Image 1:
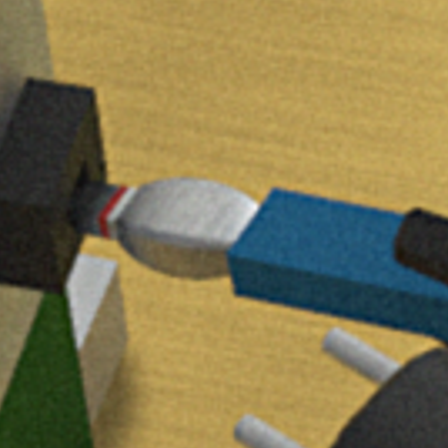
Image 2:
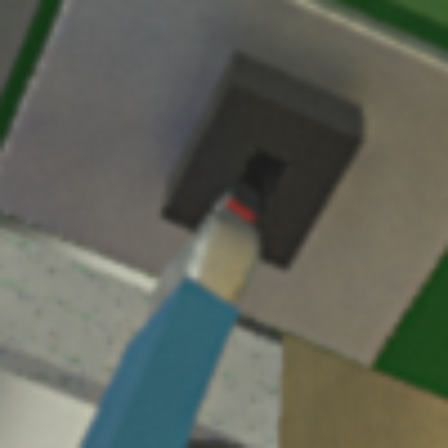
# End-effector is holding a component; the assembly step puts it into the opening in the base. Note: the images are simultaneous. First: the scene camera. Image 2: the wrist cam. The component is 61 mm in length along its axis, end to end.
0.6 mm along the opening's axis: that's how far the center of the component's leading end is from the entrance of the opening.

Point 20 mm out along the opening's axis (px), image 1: (271, 222)
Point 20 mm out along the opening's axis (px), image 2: (250, 294)
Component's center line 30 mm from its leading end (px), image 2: (148, 403)
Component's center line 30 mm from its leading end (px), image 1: (347, 260)
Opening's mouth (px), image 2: (259, 180)
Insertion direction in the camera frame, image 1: [-0.98, -0.15, 0.15]
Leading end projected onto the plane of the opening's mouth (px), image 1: (70, 203)
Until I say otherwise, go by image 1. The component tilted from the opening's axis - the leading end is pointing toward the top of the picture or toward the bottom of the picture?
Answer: Up
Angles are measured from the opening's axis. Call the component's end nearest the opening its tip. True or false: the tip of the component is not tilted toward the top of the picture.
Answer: False
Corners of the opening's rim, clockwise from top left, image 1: (85, 158), (89, 181), (72, 224), (68, 201)
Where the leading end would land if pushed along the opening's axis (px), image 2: (238, 197)
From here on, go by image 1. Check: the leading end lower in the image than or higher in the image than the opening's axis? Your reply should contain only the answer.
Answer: Lower
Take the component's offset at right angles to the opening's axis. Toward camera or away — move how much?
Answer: 2.4 mm away from the camera.
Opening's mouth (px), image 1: (79, 191)
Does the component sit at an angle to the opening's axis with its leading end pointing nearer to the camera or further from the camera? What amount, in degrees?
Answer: Further, 12 degrees
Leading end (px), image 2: (237, 200)
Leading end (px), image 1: (76, 204)
